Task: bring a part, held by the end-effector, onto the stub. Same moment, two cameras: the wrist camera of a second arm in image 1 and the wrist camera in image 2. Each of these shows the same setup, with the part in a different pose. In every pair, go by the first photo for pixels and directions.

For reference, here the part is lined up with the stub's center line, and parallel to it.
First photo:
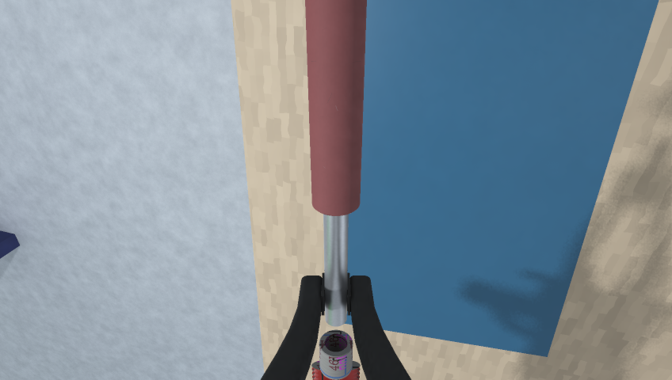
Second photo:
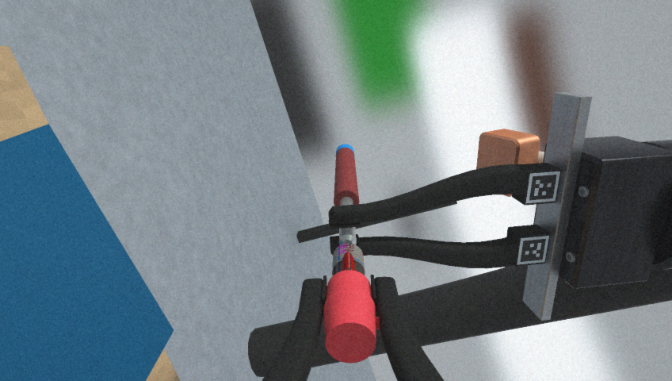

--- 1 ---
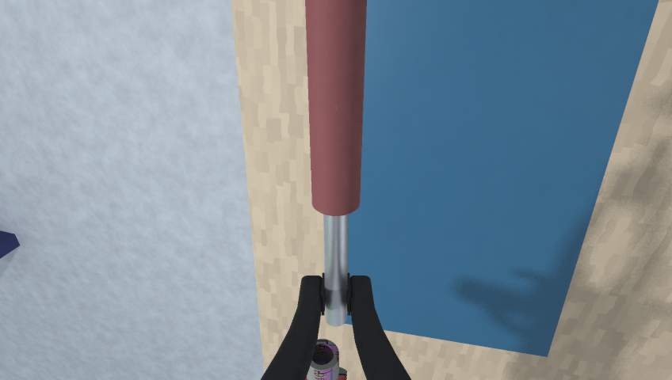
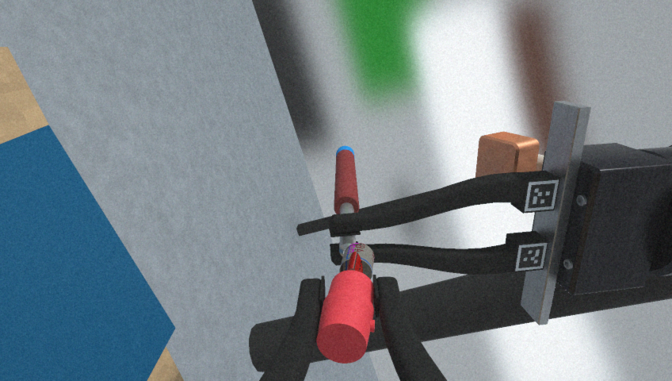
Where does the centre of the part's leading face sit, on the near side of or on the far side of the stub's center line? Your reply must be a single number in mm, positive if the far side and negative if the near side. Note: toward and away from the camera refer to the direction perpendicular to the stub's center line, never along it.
-4.5
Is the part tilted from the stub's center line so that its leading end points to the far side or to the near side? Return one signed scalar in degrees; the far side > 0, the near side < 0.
-8.4
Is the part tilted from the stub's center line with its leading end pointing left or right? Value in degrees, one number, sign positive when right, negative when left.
0.0

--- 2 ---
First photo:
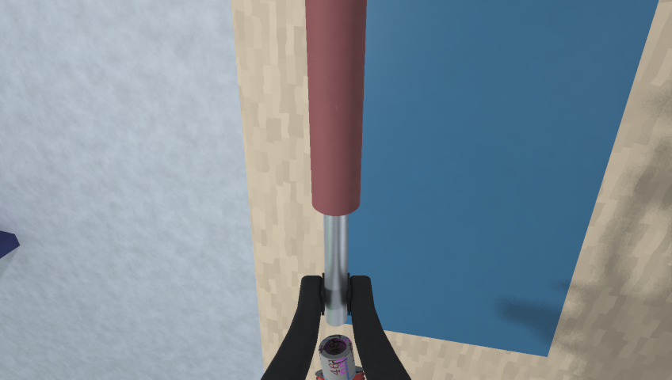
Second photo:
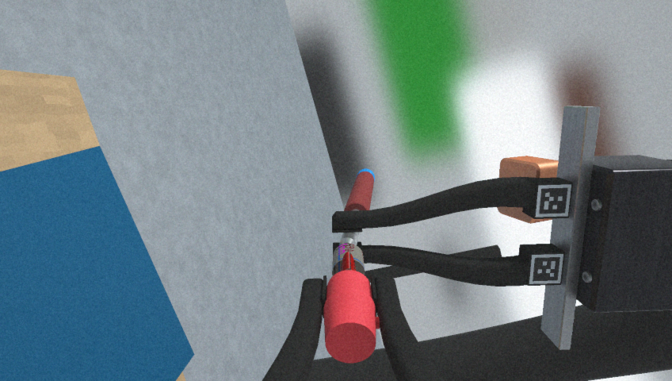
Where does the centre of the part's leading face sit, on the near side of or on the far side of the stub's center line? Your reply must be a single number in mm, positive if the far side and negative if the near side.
-1.4
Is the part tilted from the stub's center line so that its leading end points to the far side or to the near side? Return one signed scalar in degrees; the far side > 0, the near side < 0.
6.2
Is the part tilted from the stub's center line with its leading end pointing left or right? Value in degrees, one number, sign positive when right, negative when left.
-7.2
